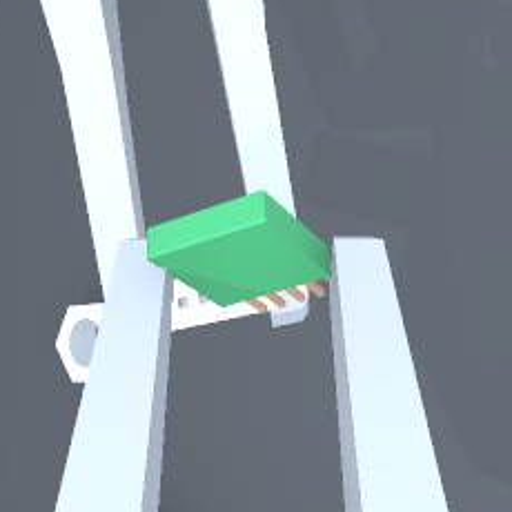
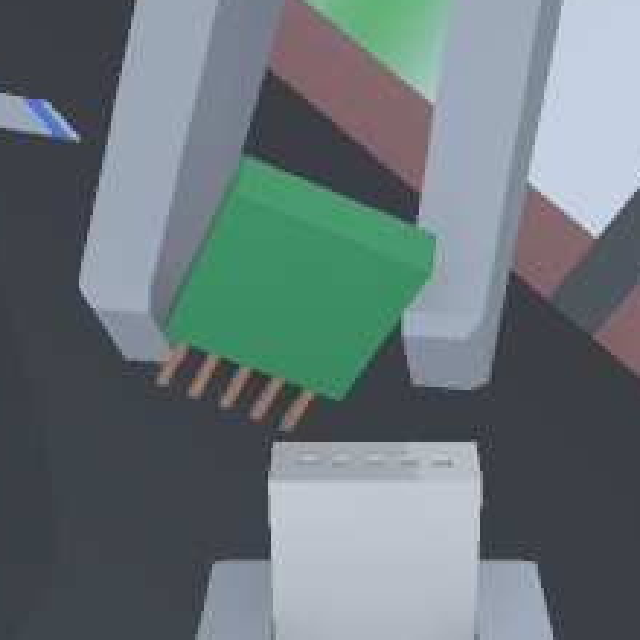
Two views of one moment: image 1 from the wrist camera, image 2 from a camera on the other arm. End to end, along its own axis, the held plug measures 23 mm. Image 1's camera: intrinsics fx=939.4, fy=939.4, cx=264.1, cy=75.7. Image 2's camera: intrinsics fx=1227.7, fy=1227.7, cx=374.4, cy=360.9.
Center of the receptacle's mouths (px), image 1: [203, 298]
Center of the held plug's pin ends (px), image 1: [302, 298]
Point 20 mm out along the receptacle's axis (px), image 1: [194, 294]
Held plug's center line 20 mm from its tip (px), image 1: [216, 234]
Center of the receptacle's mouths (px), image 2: [374, 461]
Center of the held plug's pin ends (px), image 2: [224, 403]
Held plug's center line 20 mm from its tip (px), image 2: [323, 238]
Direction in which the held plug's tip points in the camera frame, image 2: [-0.41, 0.56, 0.72]
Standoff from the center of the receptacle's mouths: 3.7 mm
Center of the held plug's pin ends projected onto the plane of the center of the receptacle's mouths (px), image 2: [227, 445]
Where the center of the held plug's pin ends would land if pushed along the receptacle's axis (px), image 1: [300, 299]
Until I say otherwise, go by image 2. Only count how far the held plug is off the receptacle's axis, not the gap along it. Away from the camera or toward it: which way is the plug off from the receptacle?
away
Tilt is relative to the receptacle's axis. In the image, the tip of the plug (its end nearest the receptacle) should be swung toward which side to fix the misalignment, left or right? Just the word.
right
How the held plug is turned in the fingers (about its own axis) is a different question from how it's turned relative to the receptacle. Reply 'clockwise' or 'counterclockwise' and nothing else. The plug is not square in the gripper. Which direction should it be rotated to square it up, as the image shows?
clockwise
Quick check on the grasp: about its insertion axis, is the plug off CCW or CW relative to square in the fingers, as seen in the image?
CCW
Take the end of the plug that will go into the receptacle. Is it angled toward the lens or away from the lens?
Away from the lens
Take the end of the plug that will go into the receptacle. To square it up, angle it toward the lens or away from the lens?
Toward the lens
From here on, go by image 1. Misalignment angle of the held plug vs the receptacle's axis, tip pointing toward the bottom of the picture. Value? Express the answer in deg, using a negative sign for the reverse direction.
+18
